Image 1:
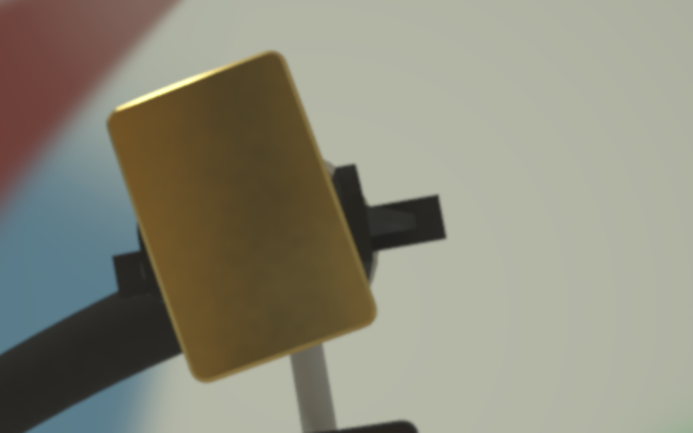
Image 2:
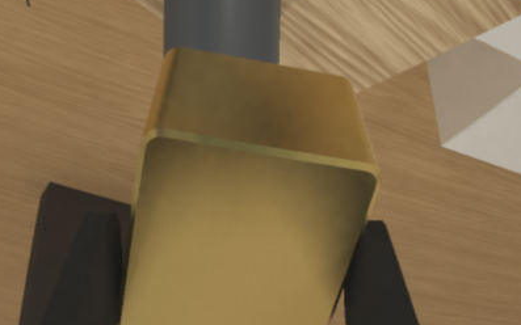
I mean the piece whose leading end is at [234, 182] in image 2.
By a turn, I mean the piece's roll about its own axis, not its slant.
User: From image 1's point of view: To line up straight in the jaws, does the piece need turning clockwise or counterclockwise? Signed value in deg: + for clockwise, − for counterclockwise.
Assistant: +9

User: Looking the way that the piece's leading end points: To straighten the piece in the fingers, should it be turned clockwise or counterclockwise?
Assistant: counterclockwise

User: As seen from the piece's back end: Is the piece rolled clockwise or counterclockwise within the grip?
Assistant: clockwise

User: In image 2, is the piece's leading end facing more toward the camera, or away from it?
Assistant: away
